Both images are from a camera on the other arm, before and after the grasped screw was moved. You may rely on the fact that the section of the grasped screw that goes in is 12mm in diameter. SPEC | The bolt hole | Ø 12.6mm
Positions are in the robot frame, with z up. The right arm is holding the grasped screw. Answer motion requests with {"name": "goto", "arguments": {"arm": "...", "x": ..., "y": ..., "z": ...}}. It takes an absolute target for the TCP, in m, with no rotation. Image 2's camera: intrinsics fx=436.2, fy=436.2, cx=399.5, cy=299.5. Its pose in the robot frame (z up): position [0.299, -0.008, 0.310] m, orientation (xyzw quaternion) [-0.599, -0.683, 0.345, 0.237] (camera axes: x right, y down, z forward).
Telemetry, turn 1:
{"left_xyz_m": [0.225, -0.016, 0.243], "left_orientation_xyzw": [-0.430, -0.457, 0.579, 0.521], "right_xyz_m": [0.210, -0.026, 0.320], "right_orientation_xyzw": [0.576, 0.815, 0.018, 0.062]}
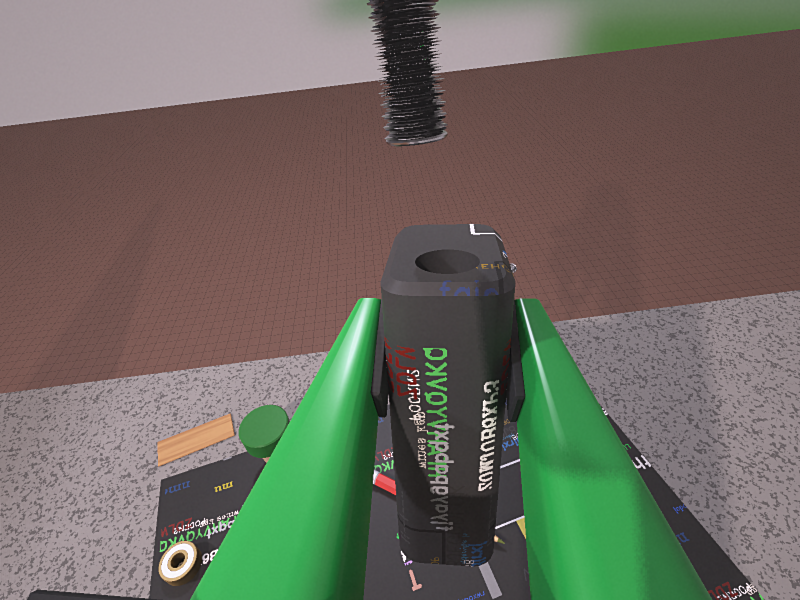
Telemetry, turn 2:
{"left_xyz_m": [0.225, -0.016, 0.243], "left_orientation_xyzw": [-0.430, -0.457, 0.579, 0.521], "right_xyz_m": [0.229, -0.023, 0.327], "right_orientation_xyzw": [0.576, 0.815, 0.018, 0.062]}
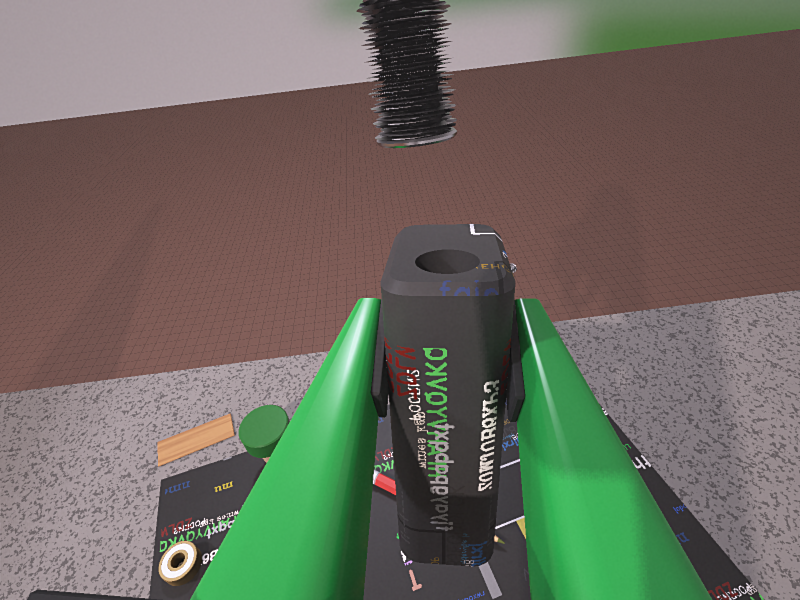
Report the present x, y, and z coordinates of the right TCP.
[0.229, -0.023, 0.327]
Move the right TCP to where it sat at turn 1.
{"name": "goto", "arguments": {"arm": "right", "x": 0.210, "y": -0.026, "z": 0.320}}
